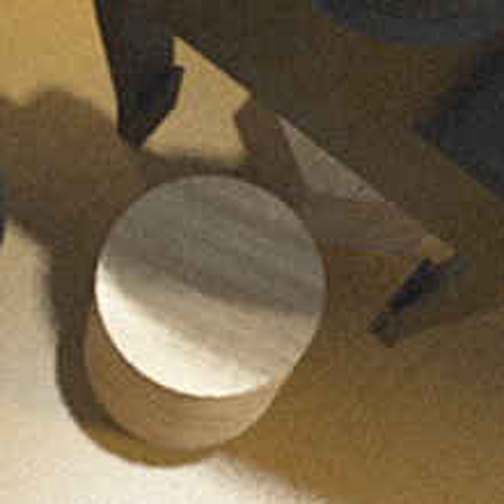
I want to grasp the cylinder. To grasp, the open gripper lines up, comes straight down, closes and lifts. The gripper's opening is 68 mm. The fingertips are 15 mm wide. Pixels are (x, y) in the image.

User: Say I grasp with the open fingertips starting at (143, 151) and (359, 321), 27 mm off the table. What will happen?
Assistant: A finger catches its edge, and pushes it aside.
